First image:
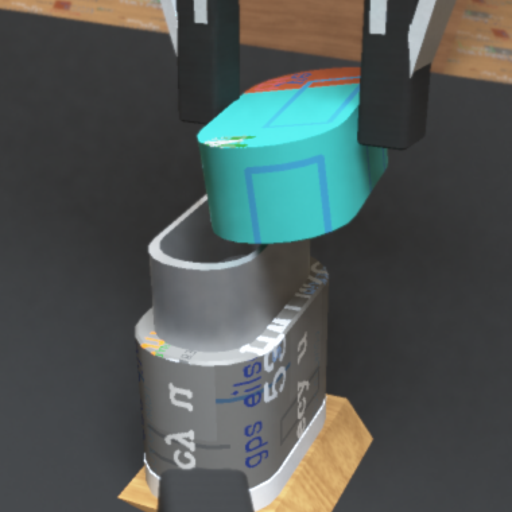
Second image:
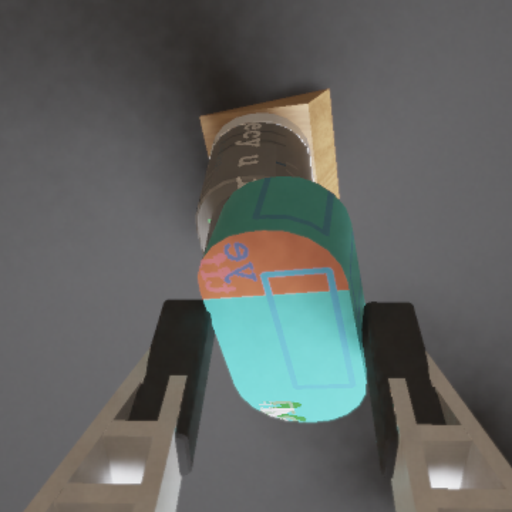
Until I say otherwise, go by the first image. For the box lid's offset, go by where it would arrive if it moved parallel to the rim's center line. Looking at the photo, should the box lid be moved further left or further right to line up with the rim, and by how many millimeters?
Further left, 14.2 mm

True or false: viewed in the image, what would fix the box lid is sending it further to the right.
False

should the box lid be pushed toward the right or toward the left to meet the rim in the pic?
toward the left

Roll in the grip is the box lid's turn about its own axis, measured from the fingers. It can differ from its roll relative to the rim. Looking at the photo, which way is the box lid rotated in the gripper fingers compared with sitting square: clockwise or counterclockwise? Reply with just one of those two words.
counterclockwise

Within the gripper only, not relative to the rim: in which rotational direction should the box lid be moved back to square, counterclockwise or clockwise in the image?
Clockwise

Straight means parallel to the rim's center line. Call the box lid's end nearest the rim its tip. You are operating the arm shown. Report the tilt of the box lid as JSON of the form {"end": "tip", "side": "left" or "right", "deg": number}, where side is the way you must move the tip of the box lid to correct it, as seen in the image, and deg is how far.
{"end": "tip", "side": "left", "deg": 7}

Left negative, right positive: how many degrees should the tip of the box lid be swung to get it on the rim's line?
-7°

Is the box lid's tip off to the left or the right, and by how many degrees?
The right, 7°

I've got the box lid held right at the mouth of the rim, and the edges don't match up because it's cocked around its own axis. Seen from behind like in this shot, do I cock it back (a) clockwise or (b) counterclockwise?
a

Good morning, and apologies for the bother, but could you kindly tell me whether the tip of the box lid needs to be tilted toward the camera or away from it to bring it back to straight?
Away

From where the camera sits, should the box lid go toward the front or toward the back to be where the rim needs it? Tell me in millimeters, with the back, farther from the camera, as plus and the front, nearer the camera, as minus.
-6.9 mm

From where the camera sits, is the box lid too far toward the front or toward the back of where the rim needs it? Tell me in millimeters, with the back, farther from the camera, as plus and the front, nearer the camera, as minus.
+6.9 mm

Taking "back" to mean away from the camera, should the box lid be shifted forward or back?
forward
